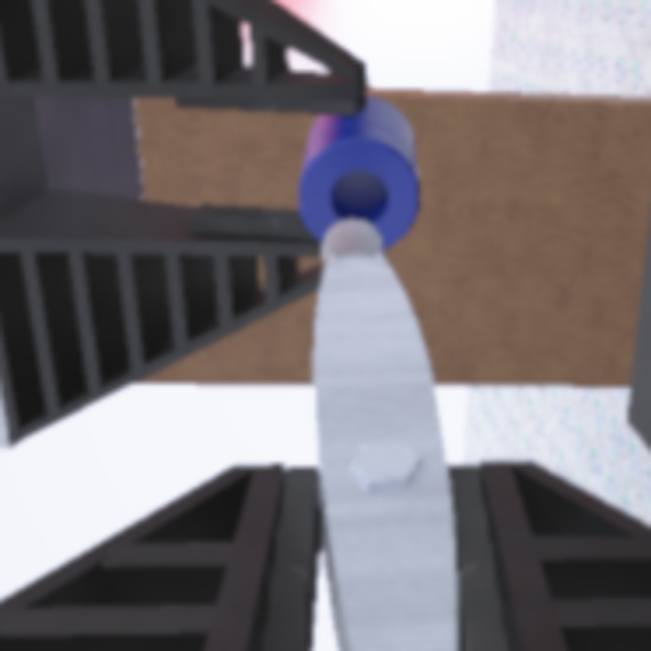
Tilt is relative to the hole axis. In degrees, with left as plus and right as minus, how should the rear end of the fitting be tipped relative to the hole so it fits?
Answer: +4°
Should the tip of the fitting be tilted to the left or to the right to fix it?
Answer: The tip should be tilted to the right.
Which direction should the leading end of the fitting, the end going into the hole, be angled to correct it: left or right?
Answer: right
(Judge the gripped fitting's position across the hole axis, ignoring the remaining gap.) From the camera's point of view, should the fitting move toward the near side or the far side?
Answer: Toward the far side.
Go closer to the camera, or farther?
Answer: Farther.
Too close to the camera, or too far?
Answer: Too close.
